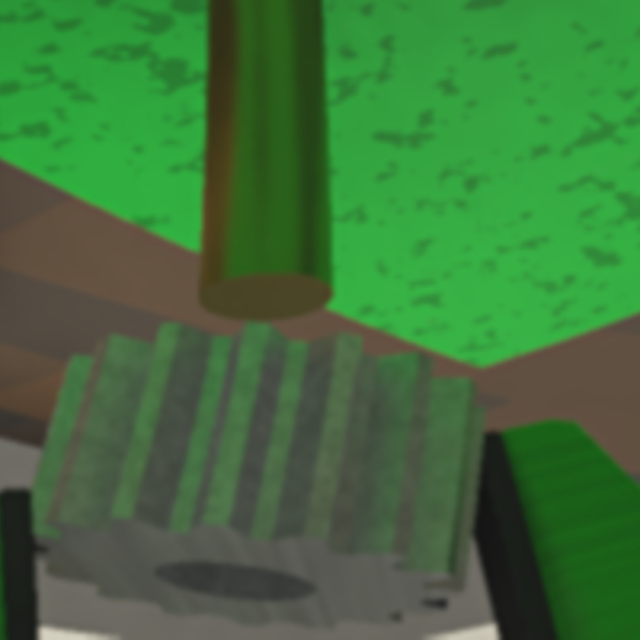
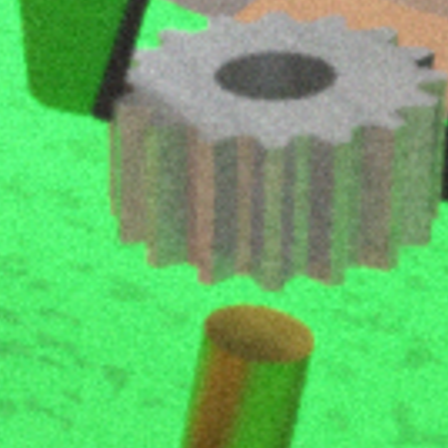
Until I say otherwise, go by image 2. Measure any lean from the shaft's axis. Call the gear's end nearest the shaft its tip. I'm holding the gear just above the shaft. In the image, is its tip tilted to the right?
Yes
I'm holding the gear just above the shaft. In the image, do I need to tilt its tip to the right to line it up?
No
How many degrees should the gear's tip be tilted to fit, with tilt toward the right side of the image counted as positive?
-9.0°
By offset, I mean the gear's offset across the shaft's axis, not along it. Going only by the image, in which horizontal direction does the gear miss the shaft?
Leftward
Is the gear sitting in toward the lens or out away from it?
out
